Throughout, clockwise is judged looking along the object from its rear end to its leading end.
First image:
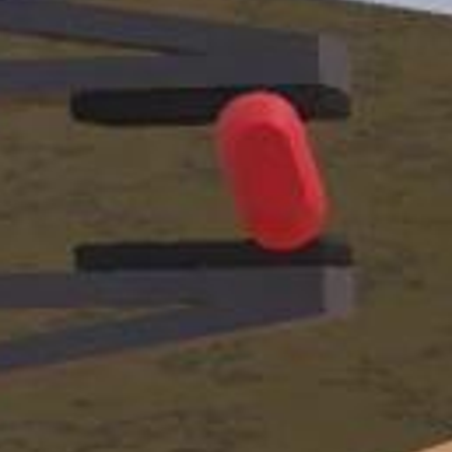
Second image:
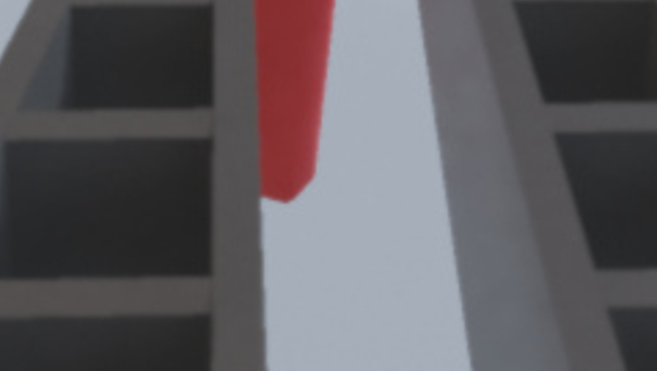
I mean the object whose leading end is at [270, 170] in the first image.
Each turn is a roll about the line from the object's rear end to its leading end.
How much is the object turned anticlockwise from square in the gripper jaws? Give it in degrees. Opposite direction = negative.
-17.0

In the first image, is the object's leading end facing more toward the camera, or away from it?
toward
